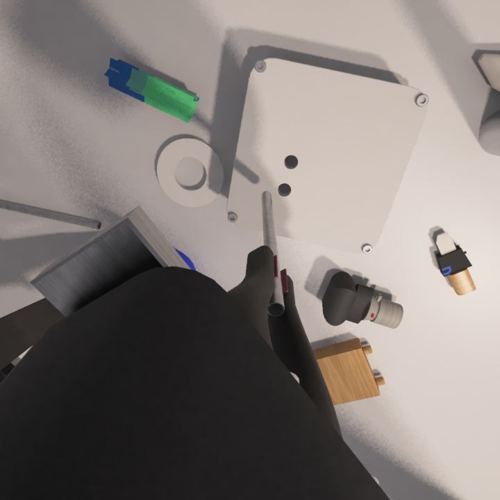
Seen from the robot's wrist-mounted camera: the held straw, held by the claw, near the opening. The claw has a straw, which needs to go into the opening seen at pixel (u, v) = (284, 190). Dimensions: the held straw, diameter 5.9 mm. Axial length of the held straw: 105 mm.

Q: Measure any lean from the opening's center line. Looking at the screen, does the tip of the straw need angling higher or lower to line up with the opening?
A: Lower
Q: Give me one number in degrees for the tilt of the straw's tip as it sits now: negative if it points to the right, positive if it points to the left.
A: +7°
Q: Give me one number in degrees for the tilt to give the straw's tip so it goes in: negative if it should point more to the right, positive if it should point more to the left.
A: -7°
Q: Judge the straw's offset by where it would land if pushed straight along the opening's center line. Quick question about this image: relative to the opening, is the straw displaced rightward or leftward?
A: It's displaced leftward.
